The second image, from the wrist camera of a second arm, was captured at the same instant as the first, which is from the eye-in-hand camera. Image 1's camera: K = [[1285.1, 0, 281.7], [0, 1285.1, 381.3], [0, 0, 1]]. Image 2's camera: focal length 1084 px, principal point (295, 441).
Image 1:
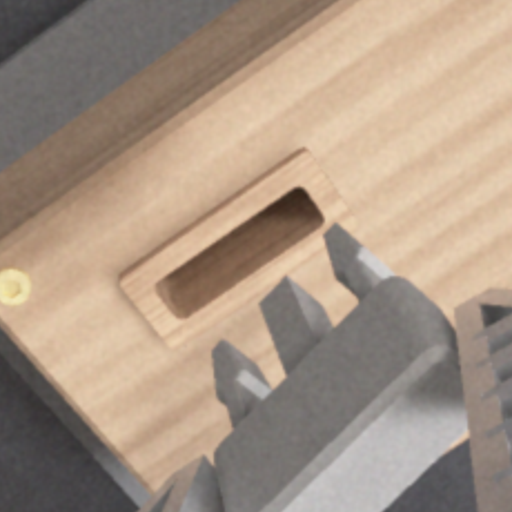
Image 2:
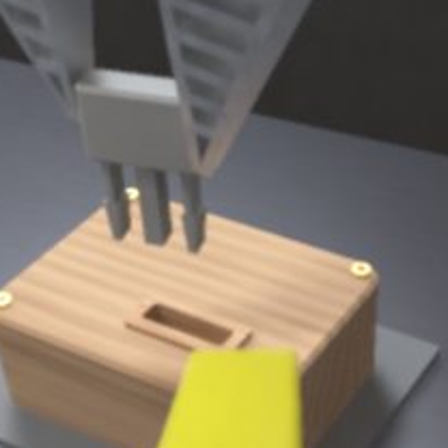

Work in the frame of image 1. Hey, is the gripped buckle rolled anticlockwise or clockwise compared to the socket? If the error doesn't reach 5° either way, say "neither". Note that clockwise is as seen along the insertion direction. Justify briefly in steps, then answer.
Across its leading end, its midline runs from (228, 366) to (353, 237)
Matched to the socket, that would run from (215, 353) to (366, 251)
So it's rolled about 13° anticlockwise
Answer: Anticlockwise
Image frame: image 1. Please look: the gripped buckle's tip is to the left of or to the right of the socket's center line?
Right
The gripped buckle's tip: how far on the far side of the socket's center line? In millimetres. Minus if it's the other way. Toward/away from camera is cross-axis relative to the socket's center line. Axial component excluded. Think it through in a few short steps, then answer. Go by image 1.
Image 1: leading end at (290, 302), socket at (239, 254)
Image 2: leading end at (159, 239), socket at (187, 324)
Let g be the gap along the axis, d the offset away from image 1's camera, and s the offset to the right in image 1
s ≈ 3.6 mm
In image 1 it looks 7.4 mm out along the axis: 0.39 g + 0.92 d - 0.02 s = 7.4
In image 2 it looks 20.6 mm out along the axis: 0.78 g + 0.39 d + 0.49 s = 20.6
Solving: g = 25.5 mm, d = -2.7 mm
Answer: -2.7
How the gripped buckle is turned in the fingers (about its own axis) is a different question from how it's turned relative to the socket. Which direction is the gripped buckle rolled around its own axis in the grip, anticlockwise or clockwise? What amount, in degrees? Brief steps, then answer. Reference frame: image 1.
Across its leading end, its midline runs from (228, 366) to (353, 237)
Square in the fingers, that would run from (215, 353) to (365, 250)
So it's rolled about 12° anticlockwise
Answer: 12° anticlockwise
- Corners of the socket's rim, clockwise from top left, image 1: (150, 286), (301, 182), (328, 222), (179, 323)
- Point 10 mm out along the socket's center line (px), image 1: (250, 282)
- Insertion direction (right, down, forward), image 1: [-0.17, -0.45, 0.87]
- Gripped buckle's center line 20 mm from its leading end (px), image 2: (149, 165)
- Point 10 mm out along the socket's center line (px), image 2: (183, 292)
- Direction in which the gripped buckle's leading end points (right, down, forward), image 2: [0.02, 0.70, 0.71]
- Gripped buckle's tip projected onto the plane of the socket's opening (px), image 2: (169, 323)
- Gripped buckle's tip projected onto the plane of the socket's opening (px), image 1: (257, 227)
